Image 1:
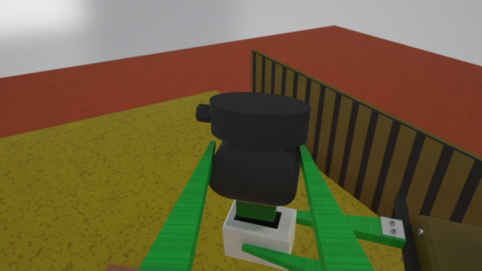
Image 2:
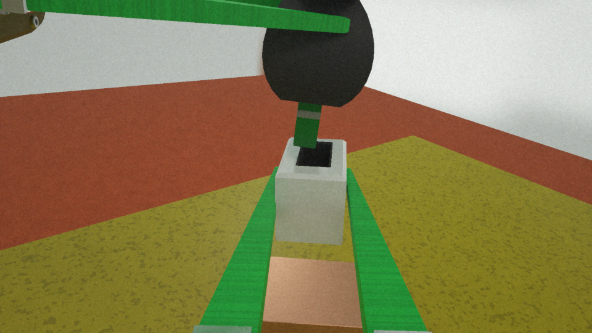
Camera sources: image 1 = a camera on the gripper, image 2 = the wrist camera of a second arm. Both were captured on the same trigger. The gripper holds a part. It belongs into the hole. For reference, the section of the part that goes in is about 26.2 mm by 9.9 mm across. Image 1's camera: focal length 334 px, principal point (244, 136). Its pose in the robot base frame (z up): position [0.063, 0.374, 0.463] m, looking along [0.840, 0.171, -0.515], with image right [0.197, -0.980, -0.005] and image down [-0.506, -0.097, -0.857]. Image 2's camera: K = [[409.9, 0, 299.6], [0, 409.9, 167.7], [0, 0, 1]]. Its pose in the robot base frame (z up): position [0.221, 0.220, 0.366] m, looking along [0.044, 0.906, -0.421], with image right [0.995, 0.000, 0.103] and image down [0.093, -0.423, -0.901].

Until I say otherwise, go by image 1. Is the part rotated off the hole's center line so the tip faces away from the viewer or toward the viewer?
Toward
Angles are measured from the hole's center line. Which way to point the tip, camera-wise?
Away from the camera.
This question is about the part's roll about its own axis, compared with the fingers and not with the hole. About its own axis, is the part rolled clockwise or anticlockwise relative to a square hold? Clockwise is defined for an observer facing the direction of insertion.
Clockwise
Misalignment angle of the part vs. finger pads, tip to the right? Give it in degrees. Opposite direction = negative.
0
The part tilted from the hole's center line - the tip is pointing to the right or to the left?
Left
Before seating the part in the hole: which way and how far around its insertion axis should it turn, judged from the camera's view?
clockwise 4°
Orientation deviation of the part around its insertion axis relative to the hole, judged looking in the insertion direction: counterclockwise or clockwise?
counterclockwise
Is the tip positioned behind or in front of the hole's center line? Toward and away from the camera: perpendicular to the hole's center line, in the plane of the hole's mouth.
In front
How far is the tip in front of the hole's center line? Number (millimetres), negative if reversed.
5
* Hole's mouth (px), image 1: (257, 216)
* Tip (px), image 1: (256, 214)
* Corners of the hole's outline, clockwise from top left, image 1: (240, 205), (280, 213), (276, 227), (235, 218)
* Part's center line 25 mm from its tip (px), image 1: (256, 185)
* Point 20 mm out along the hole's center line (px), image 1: (257, 196)
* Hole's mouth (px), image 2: (315, 153)
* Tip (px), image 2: (304, 137)
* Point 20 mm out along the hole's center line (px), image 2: (316, 112)
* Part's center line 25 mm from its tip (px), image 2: (312, 84)
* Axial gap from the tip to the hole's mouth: 8 mm
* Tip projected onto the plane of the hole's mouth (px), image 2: (304, 152)
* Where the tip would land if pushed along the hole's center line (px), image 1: (256, 221)
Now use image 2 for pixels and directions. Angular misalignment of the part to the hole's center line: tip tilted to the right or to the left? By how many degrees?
6 degrees left
